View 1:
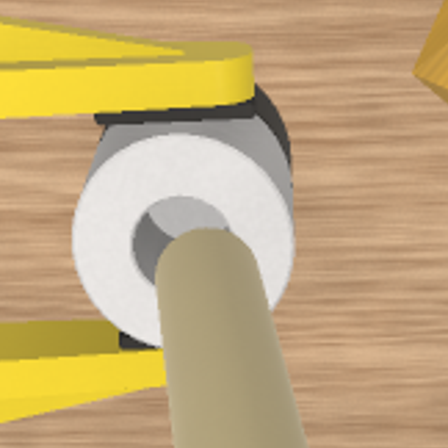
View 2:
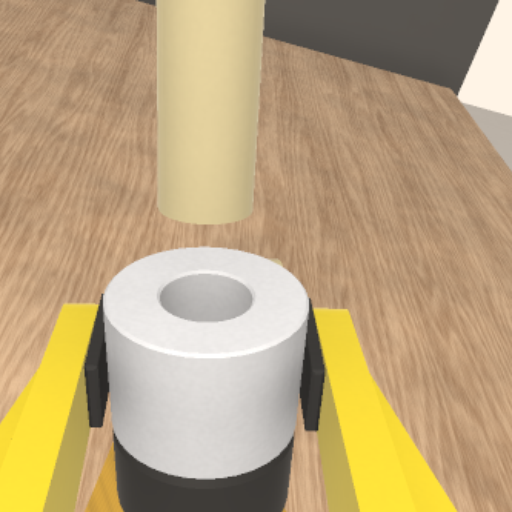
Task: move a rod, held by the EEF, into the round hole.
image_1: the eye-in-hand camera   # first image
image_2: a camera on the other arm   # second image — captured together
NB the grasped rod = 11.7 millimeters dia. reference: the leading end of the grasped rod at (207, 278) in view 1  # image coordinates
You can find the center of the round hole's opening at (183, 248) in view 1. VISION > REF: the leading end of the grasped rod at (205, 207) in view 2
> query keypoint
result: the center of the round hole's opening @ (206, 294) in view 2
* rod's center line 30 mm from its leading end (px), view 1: (230, 397)
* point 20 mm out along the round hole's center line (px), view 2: (209, 143)
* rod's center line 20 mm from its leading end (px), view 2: (209, 32)
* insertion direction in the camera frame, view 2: [-0.02, 0.79, 0.61]
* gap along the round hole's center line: 11 mm
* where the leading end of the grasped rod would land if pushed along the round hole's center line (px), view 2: (204, 281)
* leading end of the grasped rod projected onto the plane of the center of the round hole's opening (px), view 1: (210, 245)
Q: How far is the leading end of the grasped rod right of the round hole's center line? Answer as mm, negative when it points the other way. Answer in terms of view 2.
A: 0
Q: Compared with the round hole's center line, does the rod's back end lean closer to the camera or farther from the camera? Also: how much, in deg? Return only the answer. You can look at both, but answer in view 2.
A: farther, 6°
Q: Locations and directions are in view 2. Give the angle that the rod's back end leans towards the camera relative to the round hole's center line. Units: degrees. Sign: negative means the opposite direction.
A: -6
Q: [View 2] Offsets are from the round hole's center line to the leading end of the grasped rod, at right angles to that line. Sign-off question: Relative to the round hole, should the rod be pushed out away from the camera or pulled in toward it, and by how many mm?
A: In toward the camera, 3 mm
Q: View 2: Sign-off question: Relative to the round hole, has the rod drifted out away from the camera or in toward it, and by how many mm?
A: Out away from the camera, 3 mm
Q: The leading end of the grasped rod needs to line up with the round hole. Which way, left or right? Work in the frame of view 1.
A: left
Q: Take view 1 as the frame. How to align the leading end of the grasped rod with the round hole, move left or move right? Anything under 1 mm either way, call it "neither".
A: left
